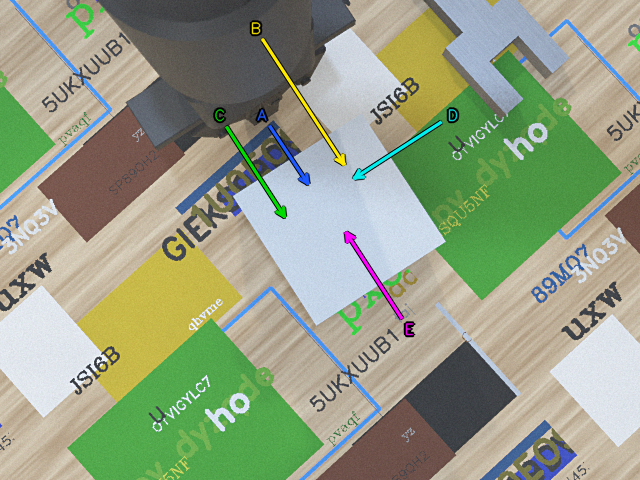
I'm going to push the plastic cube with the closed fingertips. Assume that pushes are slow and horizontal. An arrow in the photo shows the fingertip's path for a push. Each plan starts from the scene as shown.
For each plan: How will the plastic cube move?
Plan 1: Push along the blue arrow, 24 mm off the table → It slides along with almost no turn.
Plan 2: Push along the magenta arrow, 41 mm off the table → It slides along with almost no turn.
